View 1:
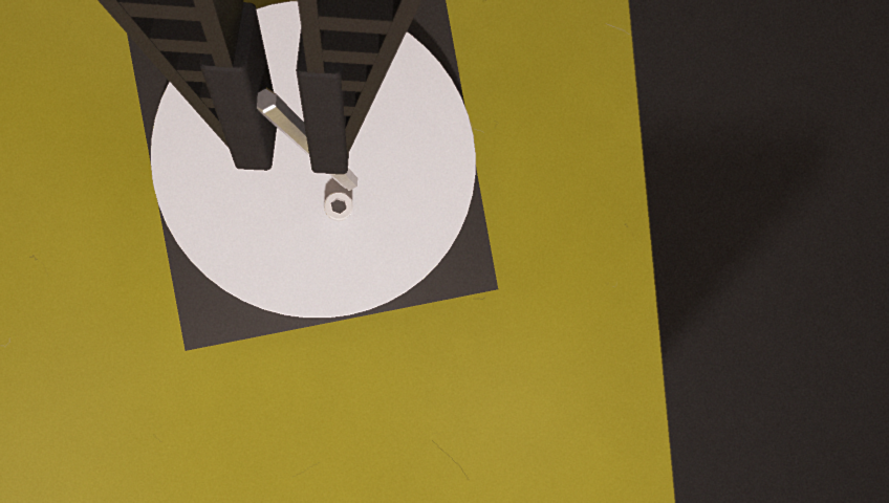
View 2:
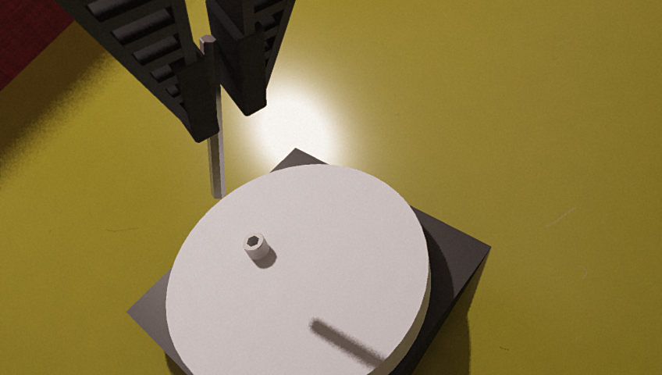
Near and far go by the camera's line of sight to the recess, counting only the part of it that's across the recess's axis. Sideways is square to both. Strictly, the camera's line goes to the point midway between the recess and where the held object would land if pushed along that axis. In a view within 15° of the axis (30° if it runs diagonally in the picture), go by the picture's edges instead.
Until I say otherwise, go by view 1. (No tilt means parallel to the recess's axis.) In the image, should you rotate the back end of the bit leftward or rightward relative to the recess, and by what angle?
Rightward, 18°

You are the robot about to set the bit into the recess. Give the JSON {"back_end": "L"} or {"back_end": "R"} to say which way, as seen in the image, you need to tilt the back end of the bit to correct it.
{"back_end": "R"}

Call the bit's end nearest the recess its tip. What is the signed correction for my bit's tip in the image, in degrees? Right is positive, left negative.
-18°

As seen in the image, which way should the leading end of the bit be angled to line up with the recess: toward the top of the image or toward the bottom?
top

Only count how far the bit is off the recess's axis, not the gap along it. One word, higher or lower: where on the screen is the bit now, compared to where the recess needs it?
higher

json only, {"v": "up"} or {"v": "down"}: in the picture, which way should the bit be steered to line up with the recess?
{"v": "down"}

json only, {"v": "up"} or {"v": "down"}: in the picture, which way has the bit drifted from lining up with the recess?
{"v": "up"}

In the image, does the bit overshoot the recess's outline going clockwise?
Yes.

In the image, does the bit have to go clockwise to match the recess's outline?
No.

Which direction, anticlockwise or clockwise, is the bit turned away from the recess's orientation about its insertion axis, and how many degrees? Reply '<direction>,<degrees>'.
clockwise,14

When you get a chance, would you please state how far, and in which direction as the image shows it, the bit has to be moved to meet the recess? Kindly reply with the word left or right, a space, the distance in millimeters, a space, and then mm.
left 2 mm
